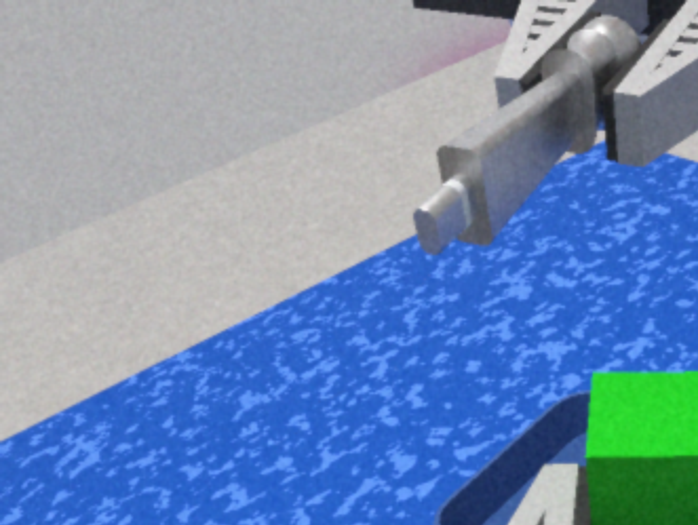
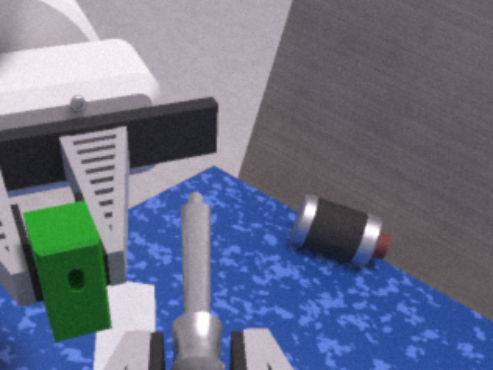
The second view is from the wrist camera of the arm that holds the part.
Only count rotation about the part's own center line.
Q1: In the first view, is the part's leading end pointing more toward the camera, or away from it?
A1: toward
